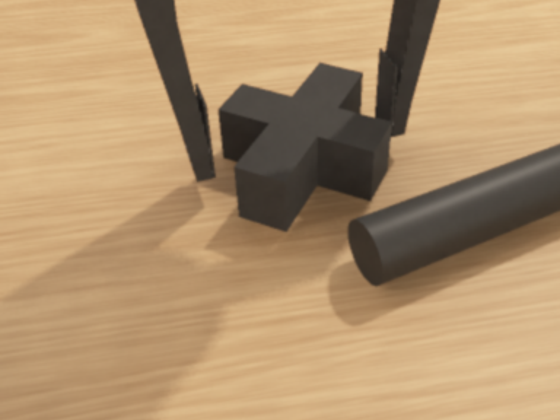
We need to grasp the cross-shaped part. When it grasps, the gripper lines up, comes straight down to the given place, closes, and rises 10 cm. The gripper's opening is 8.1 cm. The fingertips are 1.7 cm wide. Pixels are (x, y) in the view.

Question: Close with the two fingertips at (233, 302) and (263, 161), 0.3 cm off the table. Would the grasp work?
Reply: No
